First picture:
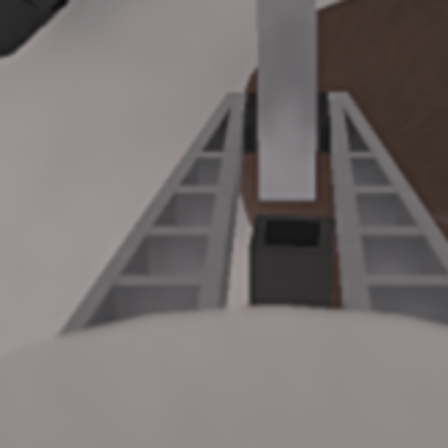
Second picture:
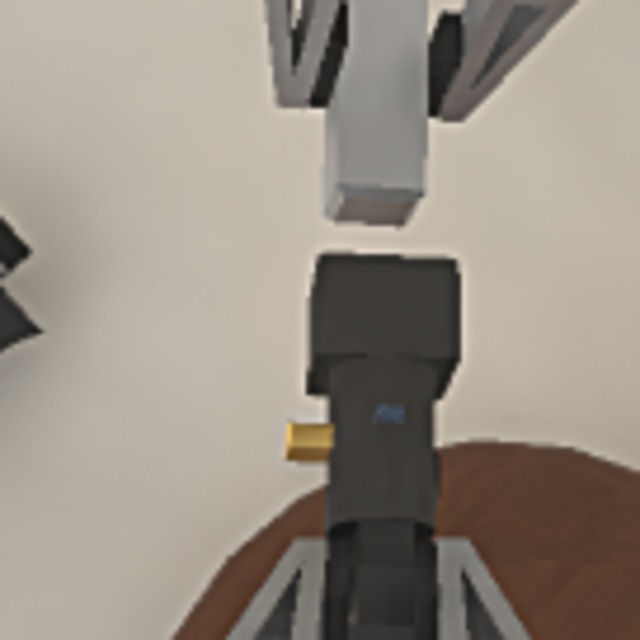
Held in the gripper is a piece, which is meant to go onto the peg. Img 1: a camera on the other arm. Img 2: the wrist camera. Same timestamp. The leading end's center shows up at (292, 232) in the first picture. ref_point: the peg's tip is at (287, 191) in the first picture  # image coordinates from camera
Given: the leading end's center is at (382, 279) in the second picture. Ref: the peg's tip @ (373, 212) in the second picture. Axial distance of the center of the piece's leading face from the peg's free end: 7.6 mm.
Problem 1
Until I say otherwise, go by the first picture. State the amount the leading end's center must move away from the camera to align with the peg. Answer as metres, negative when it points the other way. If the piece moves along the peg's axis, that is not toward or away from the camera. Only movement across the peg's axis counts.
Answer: +0.0011
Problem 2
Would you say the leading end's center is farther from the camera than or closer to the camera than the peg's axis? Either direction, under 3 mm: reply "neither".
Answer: neither
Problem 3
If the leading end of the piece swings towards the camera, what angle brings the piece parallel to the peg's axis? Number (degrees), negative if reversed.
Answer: +3
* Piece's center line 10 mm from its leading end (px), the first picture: (291, 283)
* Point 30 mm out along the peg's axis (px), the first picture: (287, 337)
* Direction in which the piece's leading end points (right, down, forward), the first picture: [0.00, -0.96, -0.30]
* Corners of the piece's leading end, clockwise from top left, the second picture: (317, 249), (461, 257), (441, 307), (307, 301)
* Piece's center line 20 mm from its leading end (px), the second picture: (380, 467)
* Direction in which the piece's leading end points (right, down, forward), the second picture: [0.01, -0.96, 0.27]
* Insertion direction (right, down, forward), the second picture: [0.01, -0.97, 0.22]
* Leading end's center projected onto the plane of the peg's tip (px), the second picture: (383, 209)
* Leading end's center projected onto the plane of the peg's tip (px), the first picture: (292, 194)
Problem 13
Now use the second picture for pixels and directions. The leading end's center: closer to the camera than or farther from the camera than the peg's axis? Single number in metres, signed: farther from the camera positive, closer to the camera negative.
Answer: -0.0009
